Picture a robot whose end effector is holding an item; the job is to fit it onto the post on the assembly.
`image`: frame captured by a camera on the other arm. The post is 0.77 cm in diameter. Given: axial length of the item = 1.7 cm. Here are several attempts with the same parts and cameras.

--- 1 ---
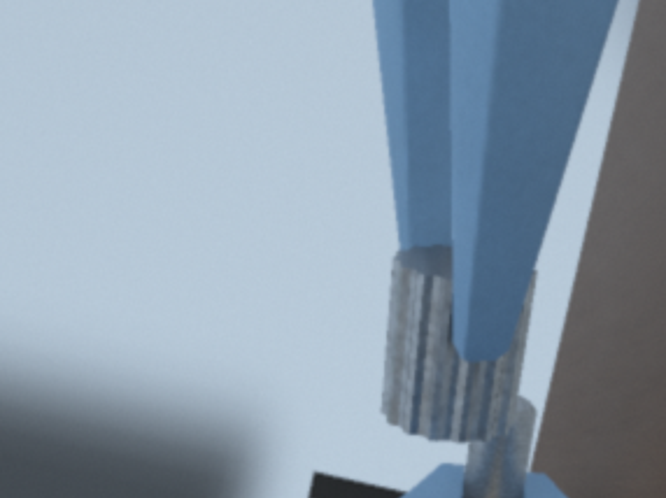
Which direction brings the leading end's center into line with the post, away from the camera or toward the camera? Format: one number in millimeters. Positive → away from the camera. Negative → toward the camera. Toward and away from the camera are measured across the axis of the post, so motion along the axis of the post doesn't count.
9.5
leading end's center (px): (447, 415)
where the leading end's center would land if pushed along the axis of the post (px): (446, 425)

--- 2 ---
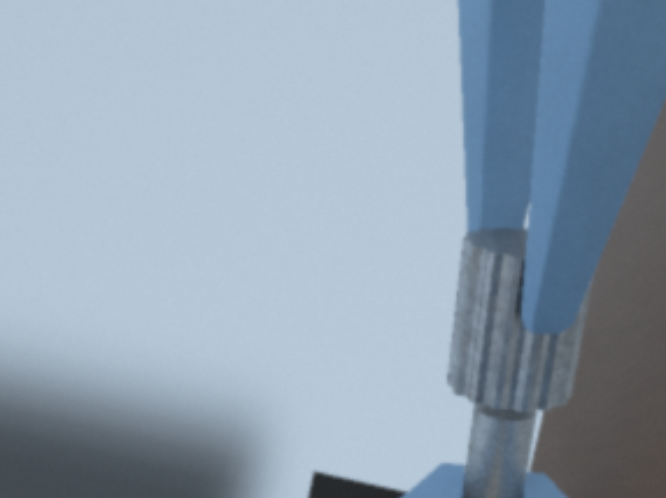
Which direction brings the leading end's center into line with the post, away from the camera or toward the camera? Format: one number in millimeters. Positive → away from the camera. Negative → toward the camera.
0.0
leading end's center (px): (508, 387)
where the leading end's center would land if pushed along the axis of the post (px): (506, 401)

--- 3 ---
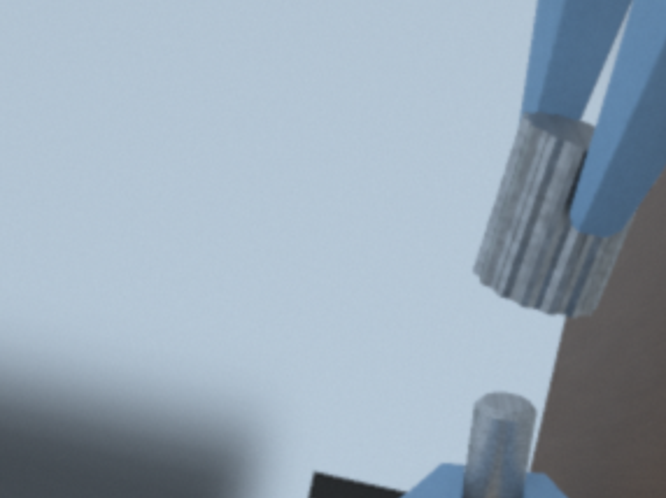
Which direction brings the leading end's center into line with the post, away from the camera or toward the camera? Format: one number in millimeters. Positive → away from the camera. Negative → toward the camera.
-2.0
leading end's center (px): (534, 287)
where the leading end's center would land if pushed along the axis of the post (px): (517, 397)

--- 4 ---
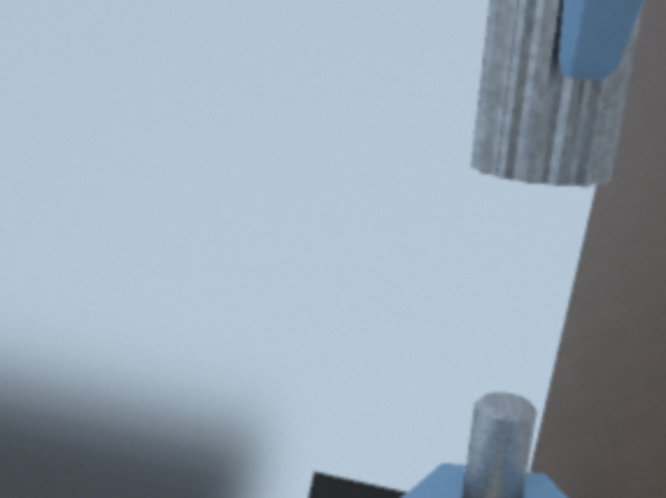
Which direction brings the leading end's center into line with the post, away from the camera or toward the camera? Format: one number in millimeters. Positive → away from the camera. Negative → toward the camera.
-0.1
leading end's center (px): (540, 173)
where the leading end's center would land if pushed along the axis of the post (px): (505, 401)

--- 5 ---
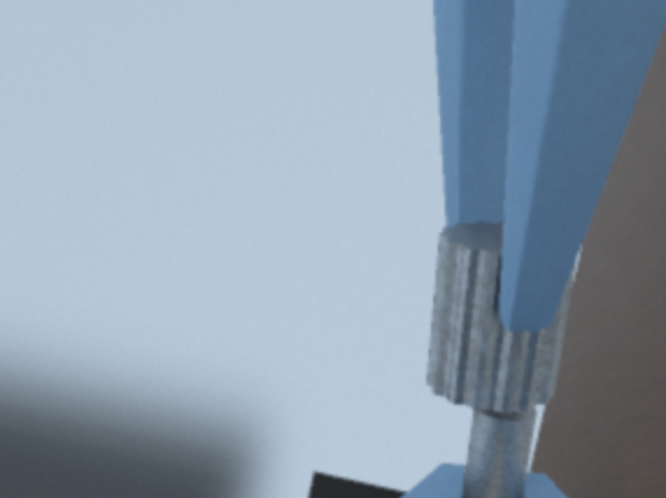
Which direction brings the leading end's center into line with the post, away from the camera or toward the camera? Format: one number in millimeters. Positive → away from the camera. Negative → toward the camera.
3.4
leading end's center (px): (489, 386)
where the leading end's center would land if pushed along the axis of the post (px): (486, 409)

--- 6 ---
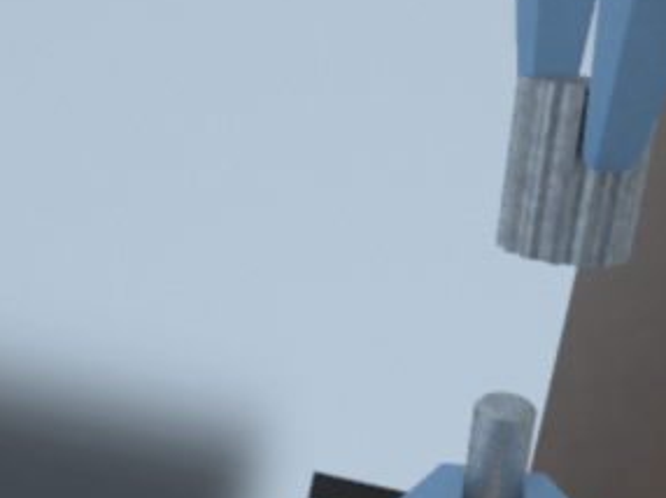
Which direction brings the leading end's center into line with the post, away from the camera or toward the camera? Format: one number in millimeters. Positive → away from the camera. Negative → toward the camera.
-1.7
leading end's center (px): (561, 249)
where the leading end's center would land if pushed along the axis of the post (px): (536, 400)

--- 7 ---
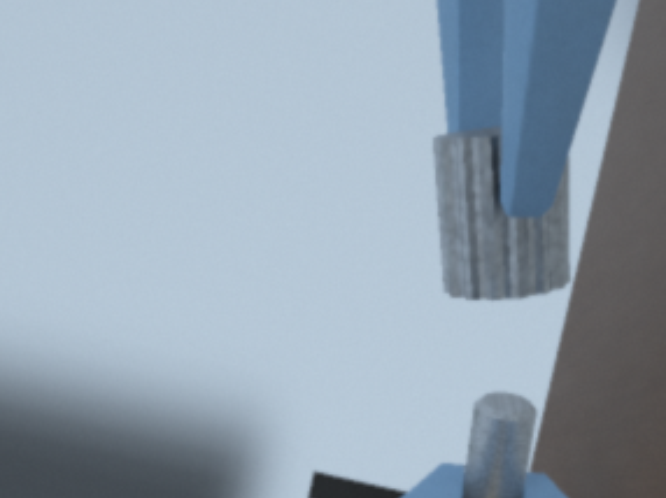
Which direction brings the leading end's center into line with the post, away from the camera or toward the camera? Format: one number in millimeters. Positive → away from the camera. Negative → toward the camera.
-5.2
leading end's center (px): (506, 285)
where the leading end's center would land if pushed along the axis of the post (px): (492, 384)

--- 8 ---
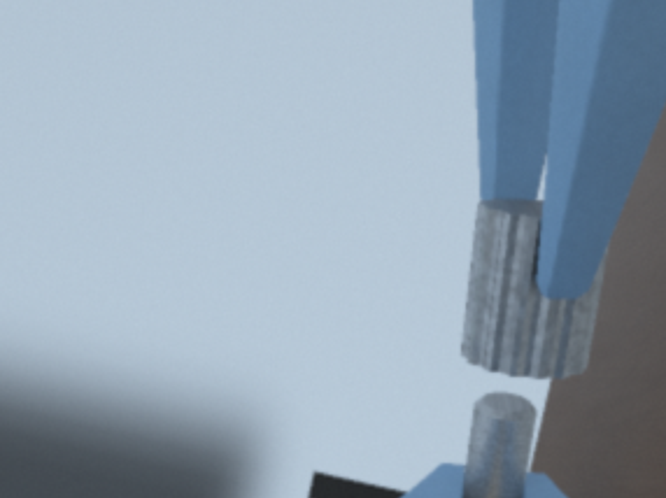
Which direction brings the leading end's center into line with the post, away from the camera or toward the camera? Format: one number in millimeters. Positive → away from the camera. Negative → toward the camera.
-0.3
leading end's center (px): (523, 359)
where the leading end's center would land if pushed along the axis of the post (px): (516, 402)
